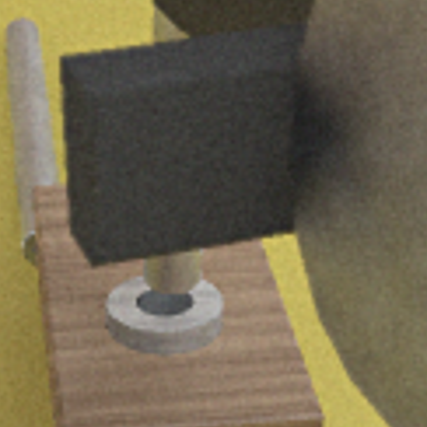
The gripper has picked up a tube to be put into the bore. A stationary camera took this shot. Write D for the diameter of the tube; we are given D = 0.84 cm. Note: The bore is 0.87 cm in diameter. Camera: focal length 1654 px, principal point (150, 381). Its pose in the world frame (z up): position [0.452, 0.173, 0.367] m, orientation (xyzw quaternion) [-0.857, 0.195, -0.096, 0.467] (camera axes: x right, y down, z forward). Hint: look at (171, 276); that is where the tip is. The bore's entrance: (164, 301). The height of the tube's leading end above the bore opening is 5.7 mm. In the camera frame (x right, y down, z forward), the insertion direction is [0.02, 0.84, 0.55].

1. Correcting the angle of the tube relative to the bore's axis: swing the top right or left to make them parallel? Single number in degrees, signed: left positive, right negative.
3
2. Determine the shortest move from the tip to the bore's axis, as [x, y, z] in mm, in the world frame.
[0.1, 2.6, 0.0]
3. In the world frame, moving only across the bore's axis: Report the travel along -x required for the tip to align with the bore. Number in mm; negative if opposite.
0
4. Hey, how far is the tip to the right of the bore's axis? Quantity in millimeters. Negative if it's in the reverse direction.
1
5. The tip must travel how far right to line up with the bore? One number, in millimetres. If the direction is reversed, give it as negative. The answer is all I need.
-1
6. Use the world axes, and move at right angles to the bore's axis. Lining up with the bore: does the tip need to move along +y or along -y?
+y
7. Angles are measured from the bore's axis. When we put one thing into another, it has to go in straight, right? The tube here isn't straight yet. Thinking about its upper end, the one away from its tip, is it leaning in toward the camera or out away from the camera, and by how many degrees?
In toward the camera, 9 degrees.
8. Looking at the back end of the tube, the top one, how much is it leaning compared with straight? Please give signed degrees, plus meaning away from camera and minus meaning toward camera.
-9°
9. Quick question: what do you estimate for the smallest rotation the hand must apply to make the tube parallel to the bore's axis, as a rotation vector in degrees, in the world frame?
[-10, 1, 0]
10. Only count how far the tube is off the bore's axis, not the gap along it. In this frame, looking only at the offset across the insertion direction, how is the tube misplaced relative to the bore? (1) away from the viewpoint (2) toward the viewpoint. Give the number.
2
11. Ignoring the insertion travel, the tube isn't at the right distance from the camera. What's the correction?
Move it farther from the camera.
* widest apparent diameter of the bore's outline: 58 px
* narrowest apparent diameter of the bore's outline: 29 px
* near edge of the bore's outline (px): (165, 316)
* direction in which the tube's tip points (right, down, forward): [-0.03, 0.74, 0.67]
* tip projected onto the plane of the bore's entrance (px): (172, 309)
